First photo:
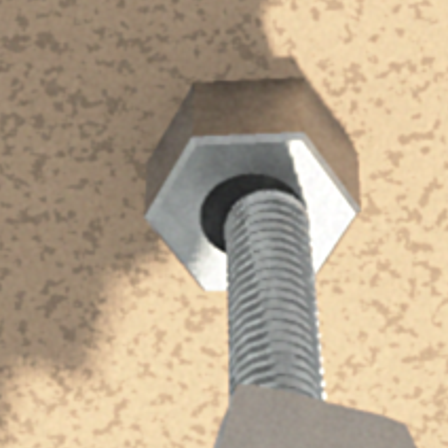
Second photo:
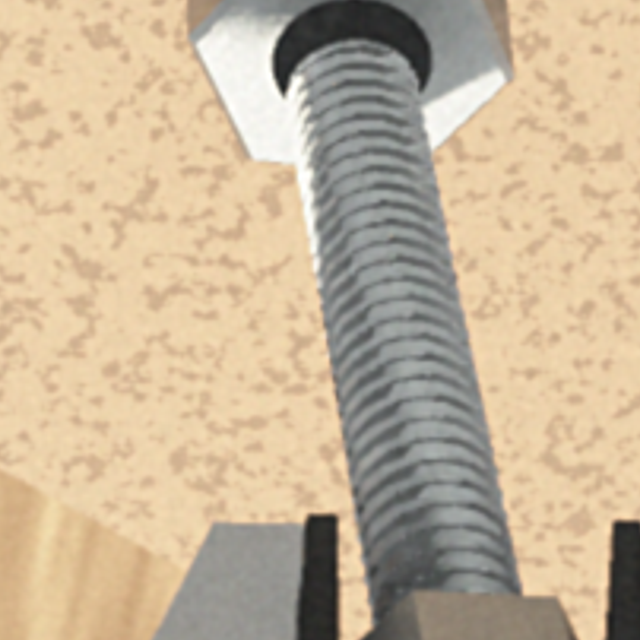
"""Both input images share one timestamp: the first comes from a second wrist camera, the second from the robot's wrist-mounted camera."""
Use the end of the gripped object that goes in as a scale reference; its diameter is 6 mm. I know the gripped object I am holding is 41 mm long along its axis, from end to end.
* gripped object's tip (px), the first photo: [268, 225]
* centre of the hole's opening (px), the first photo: [252, 217]
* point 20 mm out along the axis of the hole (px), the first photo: [251, 409]
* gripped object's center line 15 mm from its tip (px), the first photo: [274, 350]
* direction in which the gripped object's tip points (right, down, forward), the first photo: [0.02, -0.60, 0.80]
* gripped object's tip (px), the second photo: [351, 89]
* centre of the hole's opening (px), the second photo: [351, 63]
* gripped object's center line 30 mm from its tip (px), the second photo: [440, 571]
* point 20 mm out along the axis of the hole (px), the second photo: [365, 370]
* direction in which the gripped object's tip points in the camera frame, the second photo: [-0.10, -0.70, 0.71]
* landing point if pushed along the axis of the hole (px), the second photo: [351, 84]
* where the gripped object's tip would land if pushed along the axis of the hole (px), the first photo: [268, 222]
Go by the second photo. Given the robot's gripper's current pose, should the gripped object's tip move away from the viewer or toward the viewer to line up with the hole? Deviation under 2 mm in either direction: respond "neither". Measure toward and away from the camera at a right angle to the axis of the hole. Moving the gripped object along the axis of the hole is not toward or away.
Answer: neither
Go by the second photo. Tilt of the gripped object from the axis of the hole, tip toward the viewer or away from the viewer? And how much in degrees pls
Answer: 0°
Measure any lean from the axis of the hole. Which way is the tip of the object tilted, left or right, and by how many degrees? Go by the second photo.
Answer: Left, 5 degrees
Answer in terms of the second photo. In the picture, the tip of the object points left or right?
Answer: left
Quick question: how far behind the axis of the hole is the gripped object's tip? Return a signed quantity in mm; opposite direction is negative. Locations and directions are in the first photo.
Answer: +0.4
